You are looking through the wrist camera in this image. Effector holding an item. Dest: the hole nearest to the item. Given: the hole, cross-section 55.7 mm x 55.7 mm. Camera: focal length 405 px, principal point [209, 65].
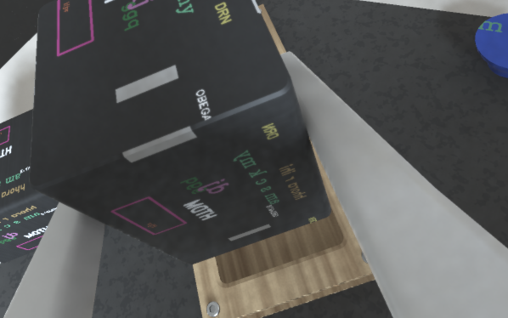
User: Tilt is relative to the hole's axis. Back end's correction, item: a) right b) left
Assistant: b
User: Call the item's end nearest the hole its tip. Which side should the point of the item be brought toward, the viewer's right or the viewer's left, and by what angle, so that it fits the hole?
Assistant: The viewer's right, 2°
